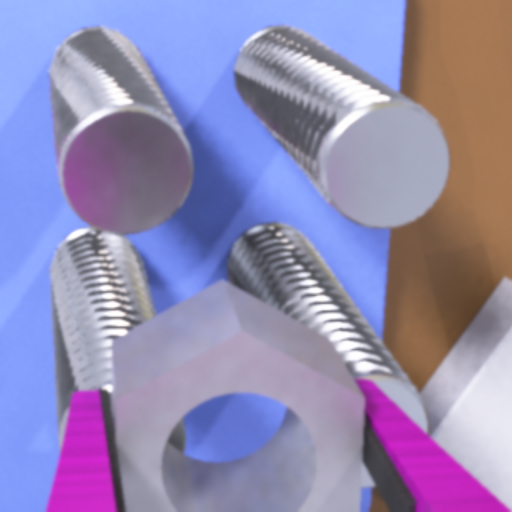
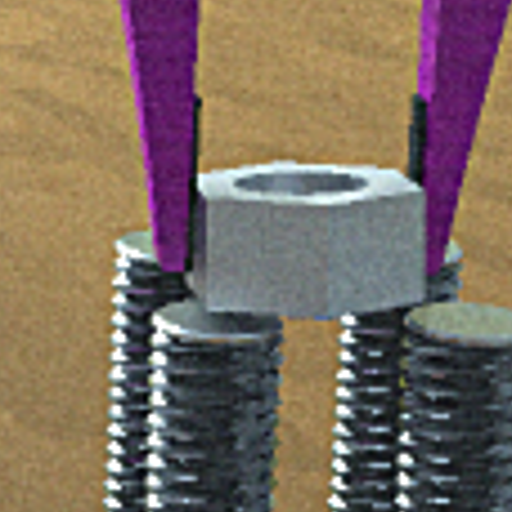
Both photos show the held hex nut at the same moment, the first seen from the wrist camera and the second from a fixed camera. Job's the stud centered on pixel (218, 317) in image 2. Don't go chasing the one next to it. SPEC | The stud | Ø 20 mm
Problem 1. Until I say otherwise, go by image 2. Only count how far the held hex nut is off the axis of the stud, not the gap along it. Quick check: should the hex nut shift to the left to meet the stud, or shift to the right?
It should shift to the left.
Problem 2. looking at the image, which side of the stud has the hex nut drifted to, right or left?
right
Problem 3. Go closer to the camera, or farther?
Closer.
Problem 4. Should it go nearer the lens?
Yes
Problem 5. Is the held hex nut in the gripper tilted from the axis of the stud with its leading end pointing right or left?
Right
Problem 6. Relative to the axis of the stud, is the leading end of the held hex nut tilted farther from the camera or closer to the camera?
Closer
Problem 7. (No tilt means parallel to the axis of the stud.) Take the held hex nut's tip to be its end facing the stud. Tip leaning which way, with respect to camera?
Toward the camera.
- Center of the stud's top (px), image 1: (123, 443)
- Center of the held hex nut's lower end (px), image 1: (219, 398)
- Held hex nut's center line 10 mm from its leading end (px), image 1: (230, 436)
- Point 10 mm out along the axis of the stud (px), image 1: (130, 488)
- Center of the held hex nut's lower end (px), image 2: (302, 293)
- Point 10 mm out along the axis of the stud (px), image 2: (221, 251)
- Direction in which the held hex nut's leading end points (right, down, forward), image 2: [0.02, 0.99, 0.13]
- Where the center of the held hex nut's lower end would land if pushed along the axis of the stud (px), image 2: (302, 303)
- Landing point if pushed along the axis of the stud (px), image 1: (217, 392)
